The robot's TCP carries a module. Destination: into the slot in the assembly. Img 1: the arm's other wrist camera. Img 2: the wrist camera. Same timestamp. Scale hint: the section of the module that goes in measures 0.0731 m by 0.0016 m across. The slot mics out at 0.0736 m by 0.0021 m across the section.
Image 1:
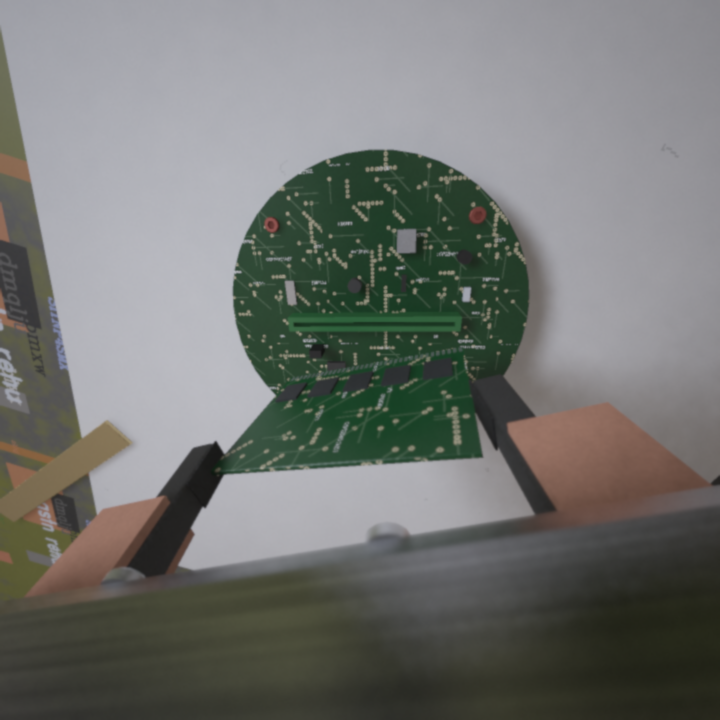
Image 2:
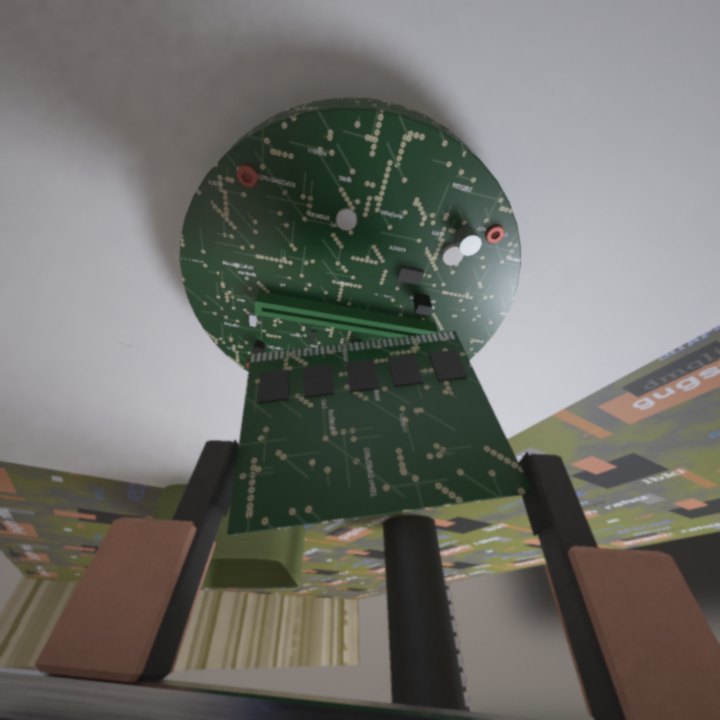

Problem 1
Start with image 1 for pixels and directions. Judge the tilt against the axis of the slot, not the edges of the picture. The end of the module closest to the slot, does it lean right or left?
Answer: It leans right.

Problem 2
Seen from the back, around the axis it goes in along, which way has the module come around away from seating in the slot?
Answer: Counterclockwise

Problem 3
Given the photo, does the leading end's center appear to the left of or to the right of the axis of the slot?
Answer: right

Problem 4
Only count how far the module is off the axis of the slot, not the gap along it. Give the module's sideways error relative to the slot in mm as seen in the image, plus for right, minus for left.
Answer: +2.2 mm

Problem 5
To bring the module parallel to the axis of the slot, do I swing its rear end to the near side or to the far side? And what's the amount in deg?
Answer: near side, 1 degree

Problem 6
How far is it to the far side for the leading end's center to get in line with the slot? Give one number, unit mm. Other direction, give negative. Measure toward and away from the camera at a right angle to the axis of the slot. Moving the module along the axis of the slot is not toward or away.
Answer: -9.6

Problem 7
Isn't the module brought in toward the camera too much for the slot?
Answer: No
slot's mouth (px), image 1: (371, 324)
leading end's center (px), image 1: (369, 365)
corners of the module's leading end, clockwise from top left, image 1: (294, 376), (458, 347), (459, 351), (295, 380)
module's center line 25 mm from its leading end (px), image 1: (355, 397)
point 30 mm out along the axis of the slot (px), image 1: (366, 350)
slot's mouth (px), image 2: (349, 324)
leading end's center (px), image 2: (354, 343)
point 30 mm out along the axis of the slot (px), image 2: (349, 378)
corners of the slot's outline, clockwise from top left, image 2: (263, 307), (429, 335), (427, 338), (263, 311)
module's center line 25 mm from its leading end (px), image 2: (364, 401)
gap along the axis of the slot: 21.9 mm
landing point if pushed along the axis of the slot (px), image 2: (354, 305)
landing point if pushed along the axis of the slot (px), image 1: (372, 344)

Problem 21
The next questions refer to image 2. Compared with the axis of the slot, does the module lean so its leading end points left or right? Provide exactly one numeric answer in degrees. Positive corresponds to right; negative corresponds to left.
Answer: -7

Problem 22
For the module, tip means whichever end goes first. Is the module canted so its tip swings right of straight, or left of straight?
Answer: Left

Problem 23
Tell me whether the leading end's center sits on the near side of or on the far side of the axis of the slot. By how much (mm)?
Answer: near side, 9.7 mm

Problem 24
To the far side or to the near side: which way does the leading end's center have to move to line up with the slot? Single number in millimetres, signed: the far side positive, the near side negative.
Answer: 9.7
